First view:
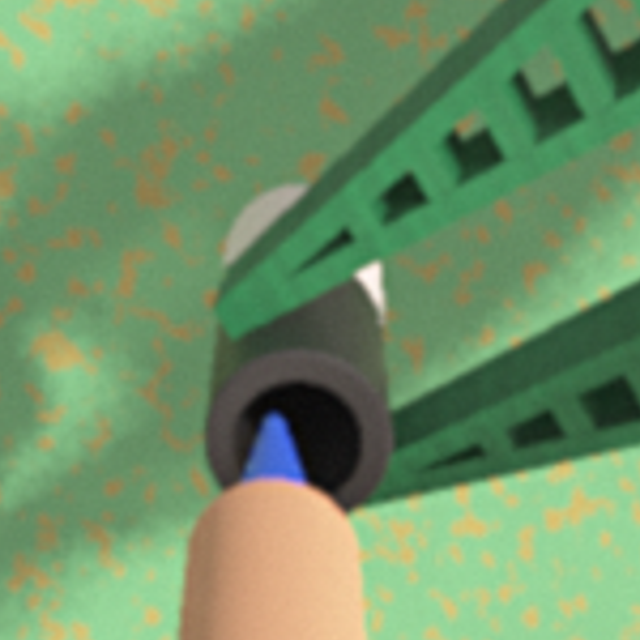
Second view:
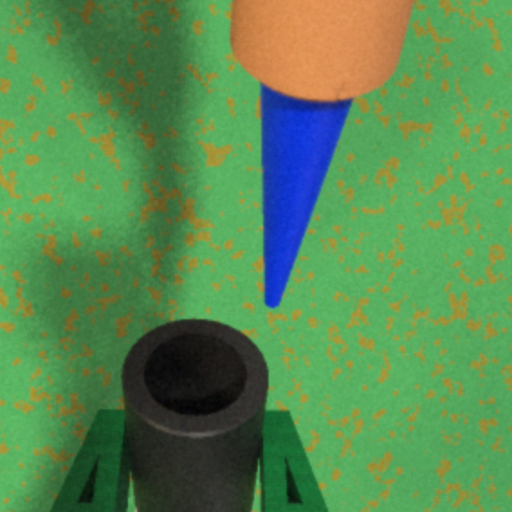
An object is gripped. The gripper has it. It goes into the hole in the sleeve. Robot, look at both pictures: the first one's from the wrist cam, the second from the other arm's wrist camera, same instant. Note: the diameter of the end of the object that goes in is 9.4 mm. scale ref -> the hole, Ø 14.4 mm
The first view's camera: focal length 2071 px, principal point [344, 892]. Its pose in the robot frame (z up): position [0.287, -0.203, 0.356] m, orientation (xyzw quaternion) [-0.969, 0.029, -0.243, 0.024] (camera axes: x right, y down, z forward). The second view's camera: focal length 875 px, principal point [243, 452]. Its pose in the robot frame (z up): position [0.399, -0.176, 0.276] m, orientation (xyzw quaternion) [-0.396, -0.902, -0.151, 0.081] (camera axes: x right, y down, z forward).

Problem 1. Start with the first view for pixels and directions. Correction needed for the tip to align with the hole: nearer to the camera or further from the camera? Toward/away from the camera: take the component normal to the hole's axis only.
further
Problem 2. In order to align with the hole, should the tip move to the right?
yes
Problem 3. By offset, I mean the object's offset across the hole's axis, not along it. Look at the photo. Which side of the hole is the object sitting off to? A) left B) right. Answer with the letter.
A
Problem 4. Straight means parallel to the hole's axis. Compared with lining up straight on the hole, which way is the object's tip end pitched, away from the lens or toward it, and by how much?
Away from the lens, 2.2°
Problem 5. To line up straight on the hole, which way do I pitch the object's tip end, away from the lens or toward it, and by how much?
Toward the lens, 2.2°
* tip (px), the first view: [274, 425]
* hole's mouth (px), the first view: [297, 443]
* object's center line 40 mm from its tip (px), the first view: [271, 589]
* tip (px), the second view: [272, 301]
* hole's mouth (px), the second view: [195, 373]
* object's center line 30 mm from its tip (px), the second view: [307, 86]
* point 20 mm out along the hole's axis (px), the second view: [196, 272]
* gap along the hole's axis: 18.7 mm
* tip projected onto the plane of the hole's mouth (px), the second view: [261, 393]
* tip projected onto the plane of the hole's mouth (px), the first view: [277, 360]
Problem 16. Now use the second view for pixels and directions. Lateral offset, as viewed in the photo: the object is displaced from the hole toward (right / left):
Right
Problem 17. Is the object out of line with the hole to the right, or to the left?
right
